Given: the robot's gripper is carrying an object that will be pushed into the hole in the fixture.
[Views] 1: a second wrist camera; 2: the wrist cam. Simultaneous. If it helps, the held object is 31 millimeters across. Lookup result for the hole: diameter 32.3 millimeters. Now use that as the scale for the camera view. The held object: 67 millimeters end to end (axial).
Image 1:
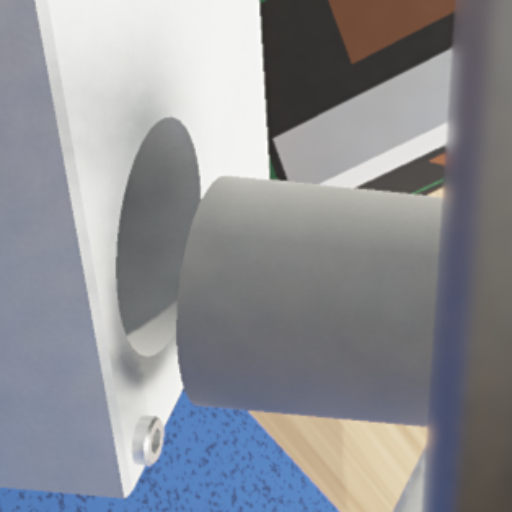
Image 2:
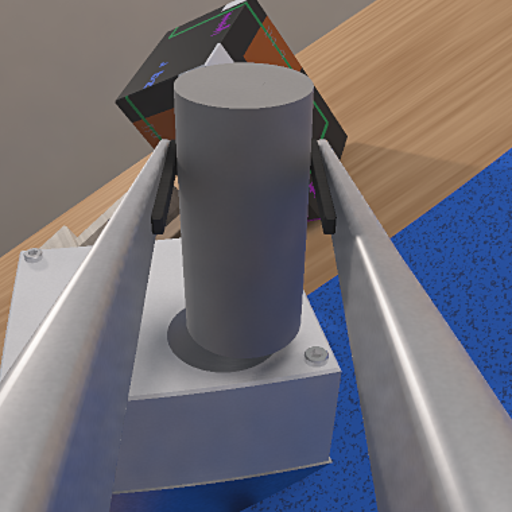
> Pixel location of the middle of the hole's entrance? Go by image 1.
[163, 236]
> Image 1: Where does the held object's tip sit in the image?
[215, 290]
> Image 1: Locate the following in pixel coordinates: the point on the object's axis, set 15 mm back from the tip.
[327, 301]
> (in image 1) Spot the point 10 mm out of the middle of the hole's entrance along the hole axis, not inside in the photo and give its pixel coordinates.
[238, 244]
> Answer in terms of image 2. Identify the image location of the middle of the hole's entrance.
[224, 332]
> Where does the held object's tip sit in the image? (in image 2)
[243, 319]
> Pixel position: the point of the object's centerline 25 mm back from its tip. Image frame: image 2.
[243, 243]
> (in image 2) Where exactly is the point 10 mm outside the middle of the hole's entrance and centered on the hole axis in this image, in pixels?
[223, 305]
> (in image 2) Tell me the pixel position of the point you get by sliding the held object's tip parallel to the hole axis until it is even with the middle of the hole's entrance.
[243, 340]
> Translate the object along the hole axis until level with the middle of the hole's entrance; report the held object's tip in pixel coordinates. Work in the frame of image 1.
[155, 284]
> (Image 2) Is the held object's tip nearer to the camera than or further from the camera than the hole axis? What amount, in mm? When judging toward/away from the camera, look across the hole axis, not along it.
4 mm nearer
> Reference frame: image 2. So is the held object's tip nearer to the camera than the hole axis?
yes
